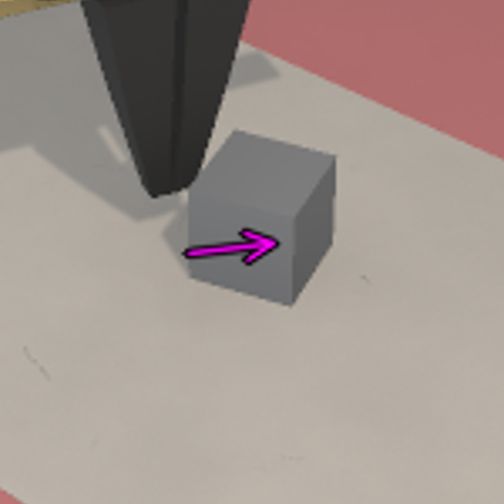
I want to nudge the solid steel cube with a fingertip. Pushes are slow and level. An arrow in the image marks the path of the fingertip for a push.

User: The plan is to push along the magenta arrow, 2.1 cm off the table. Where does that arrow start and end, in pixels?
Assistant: From [188, 253] to [272, 243]

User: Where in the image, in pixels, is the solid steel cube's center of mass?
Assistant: [262, 217]

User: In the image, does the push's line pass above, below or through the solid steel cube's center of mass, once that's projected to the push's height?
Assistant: Below it

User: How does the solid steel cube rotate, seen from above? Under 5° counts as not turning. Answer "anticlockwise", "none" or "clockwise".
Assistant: anticlockwise
